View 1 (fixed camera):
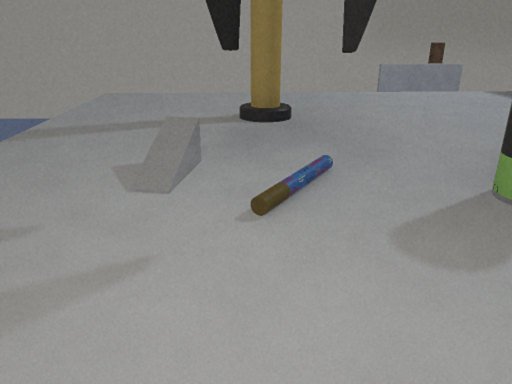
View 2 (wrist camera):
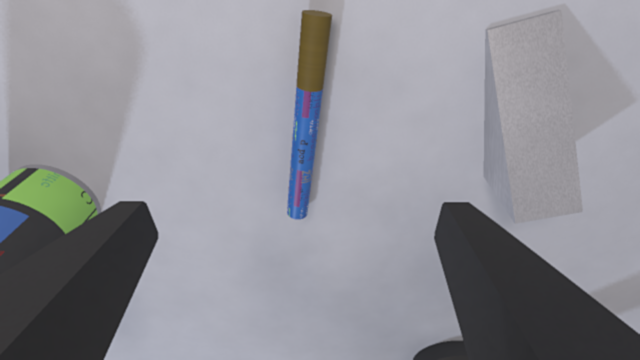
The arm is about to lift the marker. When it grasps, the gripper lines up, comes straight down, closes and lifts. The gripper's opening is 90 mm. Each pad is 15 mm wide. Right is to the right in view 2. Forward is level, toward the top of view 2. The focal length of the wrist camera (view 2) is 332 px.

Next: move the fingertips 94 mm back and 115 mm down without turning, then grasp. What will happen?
It's held firmly, and lifts cleanly.
